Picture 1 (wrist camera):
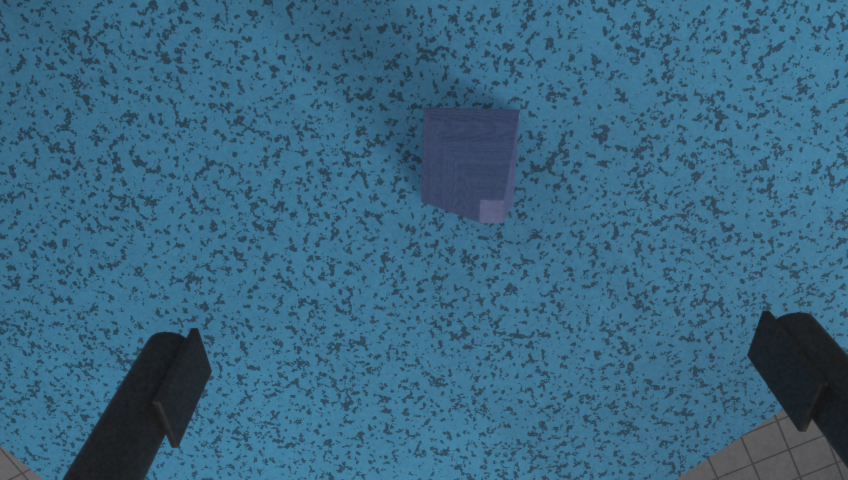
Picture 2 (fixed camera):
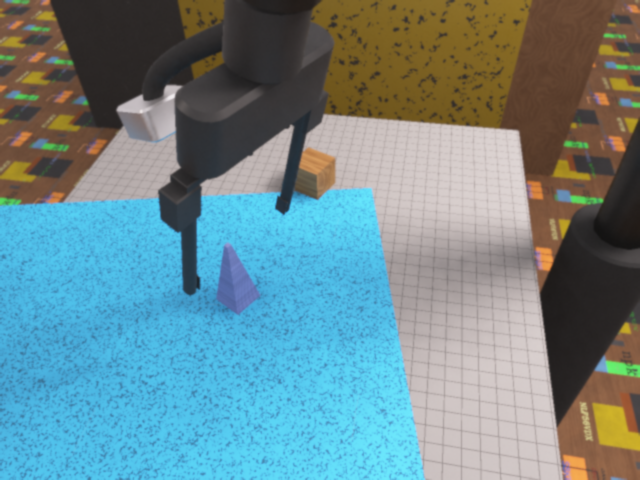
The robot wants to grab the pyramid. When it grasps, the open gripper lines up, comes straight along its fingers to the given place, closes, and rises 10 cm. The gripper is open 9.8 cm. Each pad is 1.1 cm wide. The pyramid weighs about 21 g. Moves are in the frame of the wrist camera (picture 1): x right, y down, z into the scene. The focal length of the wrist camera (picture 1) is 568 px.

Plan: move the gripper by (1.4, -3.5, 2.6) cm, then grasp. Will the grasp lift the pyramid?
Yes.

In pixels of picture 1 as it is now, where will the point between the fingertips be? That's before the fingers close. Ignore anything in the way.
(526, 164)

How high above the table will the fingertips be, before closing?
4.8 cm

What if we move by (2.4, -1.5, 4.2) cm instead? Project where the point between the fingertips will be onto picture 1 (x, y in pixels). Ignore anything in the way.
(555, 251)

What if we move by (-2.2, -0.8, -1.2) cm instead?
(341, 304)

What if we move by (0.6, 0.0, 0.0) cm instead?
(507, 341)

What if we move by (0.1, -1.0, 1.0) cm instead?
(474, 279)
